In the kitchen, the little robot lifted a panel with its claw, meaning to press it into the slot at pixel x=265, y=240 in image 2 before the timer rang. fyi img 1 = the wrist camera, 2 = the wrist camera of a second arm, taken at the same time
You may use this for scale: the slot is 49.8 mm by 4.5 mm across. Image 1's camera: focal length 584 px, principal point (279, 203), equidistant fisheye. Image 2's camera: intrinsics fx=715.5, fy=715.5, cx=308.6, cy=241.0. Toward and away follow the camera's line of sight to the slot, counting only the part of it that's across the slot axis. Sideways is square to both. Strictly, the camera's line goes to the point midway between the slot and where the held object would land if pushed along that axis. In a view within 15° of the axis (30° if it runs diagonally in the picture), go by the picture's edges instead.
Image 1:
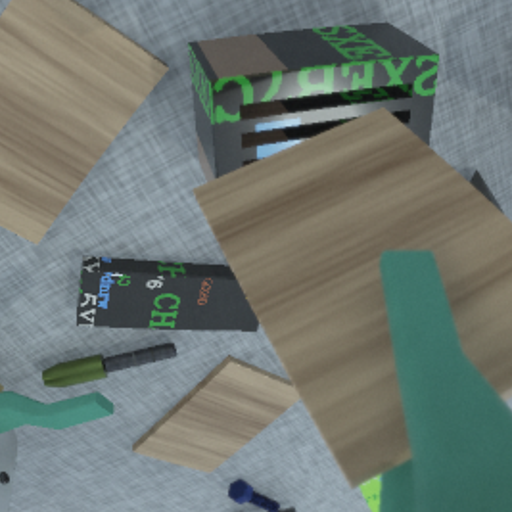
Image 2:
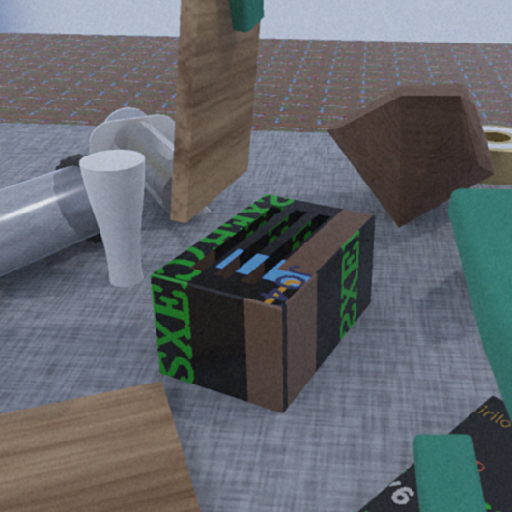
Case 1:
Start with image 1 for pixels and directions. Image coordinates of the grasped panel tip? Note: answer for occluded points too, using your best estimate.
(292, 152)

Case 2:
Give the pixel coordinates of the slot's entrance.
(330, 127)

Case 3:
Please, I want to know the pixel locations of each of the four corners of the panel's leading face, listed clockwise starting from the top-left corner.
(191, 188), (383, 106), (384, 120), (197, 202)

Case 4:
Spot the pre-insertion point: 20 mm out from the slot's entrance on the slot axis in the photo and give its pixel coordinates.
(359, 162)

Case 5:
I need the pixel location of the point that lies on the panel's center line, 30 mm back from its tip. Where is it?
(355, 229)

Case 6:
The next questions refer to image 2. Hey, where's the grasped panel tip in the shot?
(213, 192)

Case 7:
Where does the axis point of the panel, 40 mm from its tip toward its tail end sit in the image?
(223, 42)

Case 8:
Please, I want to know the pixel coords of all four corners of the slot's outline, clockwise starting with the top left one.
(214, 274), (295, 209), (308, 212), (228, 278)

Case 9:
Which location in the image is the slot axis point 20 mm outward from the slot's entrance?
(263, 178)

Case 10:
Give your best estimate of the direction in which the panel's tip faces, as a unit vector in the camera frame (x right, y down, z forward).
[-0.12, 0.92, 0.38]

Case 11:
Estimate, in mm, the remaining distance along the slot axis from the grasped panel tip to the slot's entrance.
20.6 mm

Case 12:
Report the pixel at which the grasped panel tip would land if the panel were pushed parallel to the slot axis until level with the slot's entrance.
(217, 260)

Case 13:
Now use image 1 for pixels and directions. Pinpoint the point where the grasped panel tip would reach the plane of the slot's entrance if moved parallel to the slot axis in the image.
(268, 116)

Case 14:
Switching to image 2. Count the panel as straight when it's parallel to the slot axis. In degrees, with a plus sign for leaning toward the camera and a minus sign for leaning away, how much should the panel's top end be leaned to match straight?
+3°

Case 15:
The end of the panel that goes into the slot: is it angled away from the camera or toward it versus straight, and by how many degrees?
Toward the camera, 3°

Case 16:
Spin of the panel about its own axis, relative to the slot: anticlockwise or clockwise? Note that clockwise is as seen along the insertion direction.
Anticlockwise

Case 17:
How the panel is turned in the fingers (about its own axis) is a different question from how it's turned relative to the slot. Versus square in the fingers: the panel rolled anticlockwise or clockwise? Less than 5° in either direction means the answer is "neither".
Anticlockwise

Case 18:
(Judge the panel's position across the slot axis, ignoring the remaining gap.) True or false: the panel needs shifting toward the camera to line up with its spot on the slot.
False

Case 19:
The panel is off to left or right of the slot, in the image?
Left

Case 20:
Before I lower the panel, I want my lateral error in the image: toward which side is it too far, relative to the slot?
The left.
